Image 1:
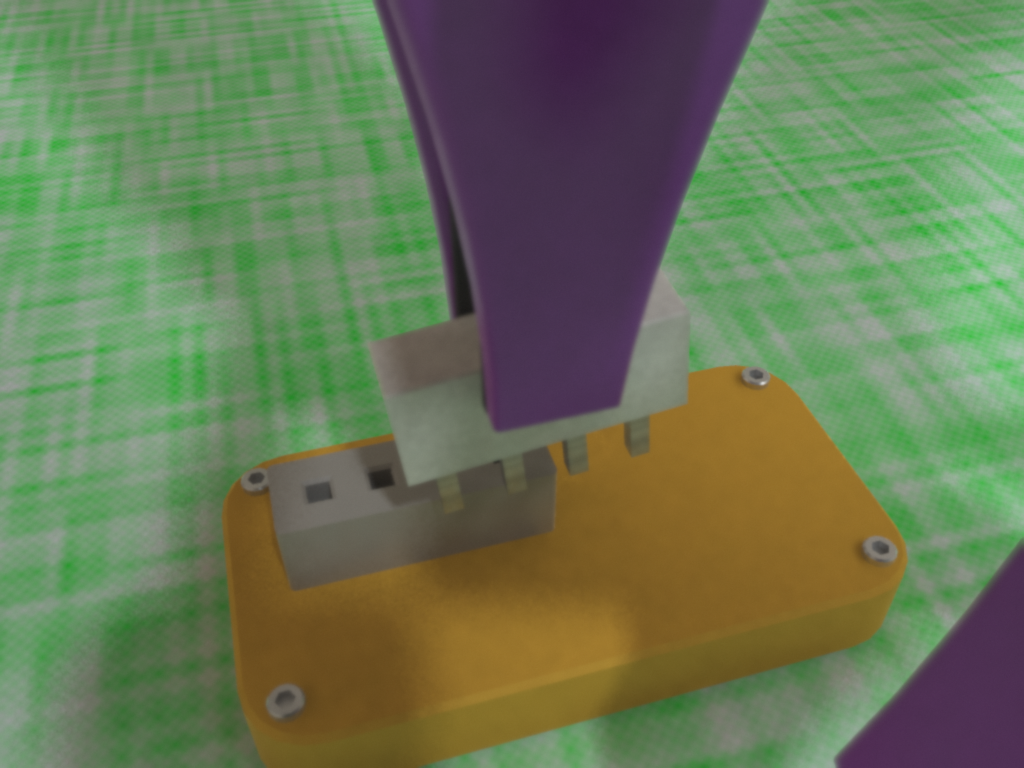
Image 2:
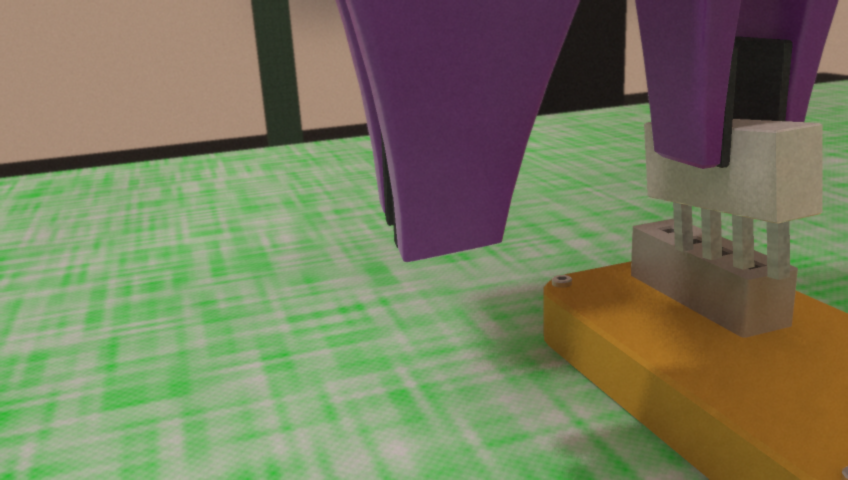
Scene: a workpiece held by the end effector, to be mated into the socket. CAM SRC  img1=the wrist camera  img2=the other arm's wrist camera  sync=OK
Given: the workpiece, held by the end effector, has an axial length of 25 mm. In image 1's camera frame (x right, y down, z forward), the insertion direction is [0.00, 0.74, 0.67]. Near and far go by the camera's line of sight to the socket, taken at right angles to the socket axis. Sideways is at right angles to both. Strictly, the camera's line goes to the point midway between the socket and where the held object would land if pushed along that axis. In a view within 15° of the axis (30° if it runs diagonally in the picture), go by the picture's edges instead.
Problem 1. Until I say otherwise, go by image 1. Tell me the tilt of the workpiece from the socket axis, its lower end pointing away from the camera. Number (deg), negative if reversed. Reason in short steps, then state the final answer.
If it were straight, the workpiece would be seen about 42° from end-on
It's seen about 39° from end-on
Its top leans 42 - 39 = 3° towards the camera, so its lower end points away from the camera
Final answer: +3
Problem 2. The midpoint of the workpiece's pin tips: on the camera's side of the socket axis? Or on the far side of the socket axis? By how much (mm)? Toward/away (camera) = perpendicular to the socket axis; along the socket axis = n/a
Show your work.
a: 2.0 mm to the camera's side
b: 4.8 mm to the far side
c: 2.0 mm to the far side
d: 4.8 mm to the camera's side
Image 1: lower end at (545, 475), socket at (411, 469)
Image 2: lower end at (727, 262), socket at (707, 245)
Let g be the gap along the axis, d the offset away from image 1's camera, and s the offset to the right in image 1
s ≈ 16.8 mm
In image 1 it looks -2.6 mm out along the axis: 0.68 g + 0.73 d - 0.07 s = -2.6
In image 2 it looks 3.5 mm across the axis (right is positive): 0.89 d + 0.46 s = 3.5
Solving: g = 3.0 mm, d = -4.8 mm
Final answer: d
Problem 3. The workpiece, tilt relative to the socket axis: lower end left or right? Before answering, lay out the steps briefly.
Lower end at (545, 475)
10 mm back along its center line: (539, 421)
If it were straight, that would be at (547, 417)
The difference has a component of 8.8 px left
At about 8.59 px/mm, that's 8.8 / 8.59 = 1.0 mm
Its top leans asin(1.0 / 10) = 6° that way, so its lower end points right
Final answer: Right
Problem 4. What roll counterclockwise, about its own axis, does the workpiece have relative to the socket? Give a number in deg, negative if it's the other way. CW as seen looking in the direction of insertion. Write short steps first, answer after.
Across its lower end, its midline runs from (442, 506) to (645, 445)
Matched to the socket, that would run from (442, 506) to (646, 445)
So it's rolled about 0°
Final answer: 0
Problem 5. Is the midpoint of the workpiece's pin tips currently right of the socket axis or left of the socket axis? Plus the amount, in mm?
Right, 16.8 mm
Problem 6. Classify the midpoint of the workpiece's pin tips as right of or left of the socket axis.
Right
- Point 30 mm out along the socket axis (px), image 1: (391, 280)
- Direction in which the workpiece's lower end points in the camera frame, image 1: [0.10, 0.70, 0.71]
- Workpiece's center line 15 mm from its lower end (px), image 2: (725, 179)
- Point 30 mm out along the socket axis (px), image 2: (717, 95)
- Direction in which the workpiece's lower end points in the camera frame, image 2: [0.11, 0.97, 0.23]
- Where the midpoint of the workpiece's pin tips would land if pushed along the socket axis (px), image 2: (726, 277)
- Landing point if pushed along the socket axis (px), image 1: (545, 491)
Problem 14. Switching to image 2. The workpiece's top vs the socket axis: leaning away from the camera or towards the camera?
Away
